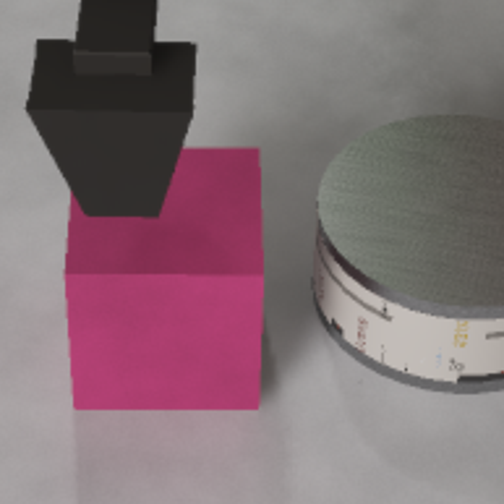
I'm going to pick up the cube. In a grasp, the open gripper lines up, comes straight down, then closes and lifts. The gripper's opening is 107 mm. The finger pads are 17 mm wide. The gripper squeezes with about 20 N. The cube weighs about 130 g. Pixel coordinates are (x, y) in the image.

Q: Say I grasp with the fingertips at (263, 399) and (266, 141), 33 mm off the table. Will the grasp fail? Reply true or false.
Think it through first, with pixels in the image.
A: Way in: clear.
The fingers overlap it by 20 mm from their tips.
Width at the pads: 52 mm
Once gripped, the pads press on it head-on.
Weight: about 130 g
Center of mass: (166, 278), 25 mm horizontally from the middle of where it's gripped
The pads can hold that.
Answer: false
